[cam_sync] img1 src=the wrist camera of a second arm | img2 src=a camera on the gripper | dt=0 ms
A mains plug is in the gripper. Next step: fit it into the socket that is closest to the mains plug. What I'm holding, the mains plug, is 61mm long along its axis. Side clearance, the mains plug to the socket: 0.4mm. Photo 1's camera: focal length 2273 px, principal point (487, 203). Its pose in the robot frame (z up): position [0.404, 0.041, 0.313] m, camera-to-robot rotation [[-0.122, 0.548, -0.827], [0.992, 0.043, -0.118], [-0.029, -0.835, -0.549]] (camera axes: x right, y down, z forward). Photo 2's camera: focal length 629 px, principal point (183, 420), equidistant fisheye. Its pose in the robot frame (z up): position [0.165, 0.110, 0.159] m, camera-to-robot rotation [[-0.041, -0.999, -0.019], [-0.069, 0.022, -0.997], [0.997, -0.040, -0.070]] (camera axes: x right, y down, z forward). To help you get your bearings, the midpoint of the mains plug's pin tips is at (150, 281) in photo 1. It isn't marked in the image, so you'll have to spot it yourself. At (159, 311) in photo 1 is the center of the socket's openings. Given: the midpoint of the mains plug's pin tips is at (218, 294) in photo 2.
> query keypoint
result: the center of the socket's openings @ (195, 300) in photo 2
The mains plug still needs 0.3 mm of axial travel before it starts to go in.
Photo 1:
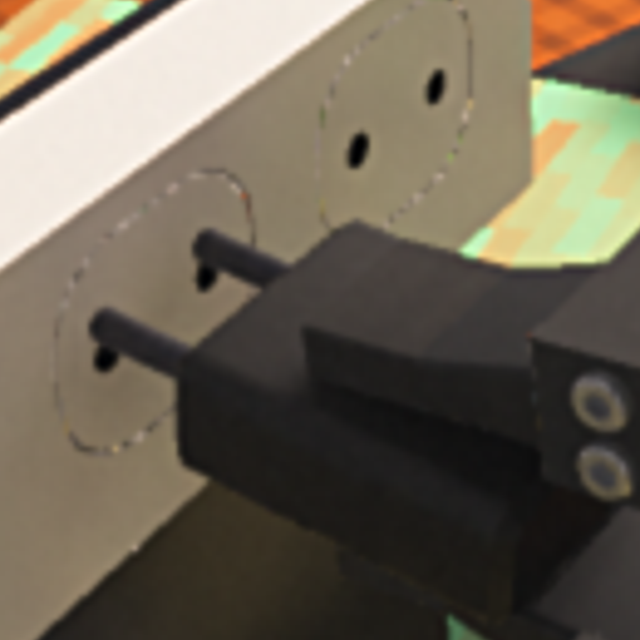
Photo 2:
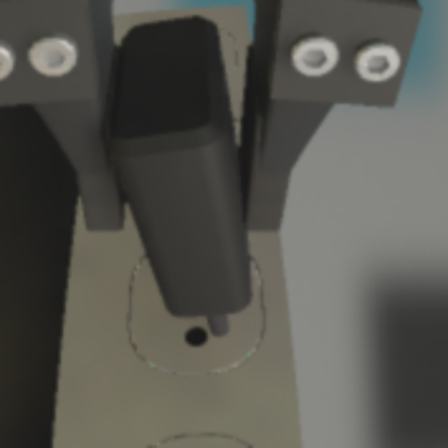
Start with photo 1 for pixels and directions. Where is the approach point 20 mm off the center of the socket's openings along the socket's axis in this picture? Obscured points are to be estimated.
(293, 362)
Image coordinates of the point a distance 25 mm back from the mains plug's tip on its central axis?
(321, 362)
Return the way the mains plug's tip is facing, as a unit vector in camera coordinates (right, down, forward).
[-0.84, -0.35, 0.41]
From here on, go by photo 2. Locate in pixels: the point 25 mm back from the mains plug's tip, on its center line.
(201, 221)
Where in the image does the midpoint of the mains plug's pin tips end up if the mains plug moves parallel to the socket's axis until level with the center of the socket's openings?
(218, 295)
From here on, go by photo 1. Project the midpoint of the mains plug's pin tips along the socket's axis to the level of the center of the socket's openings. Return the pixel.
(148, 280)
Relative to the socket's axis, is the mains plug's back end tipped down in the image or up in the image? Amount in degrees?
4° down
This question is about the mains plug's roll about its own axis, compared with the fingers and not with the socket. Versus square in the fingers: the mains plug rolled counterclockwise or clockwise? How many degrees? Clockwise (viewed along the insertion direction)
0°
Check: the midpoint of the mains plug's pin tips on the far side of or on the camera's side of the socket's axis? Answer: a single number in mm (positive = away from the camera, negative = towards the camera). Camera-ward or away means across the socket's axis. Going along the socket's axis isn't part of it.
-4.5
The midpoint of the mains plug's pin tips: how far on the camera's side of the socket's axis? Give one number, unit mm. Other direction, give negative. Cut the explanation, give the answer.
4.5
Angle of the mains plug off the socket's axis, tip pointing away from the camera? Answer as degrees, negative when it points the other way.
-4
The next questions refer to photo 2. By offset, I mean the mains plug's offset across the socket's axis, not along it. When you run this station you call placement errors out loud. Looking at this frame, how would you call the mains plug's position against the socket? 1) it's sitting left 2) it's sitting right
2
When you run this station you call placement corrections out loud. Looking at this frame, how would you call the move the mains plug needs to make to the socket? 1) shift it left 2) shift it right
1
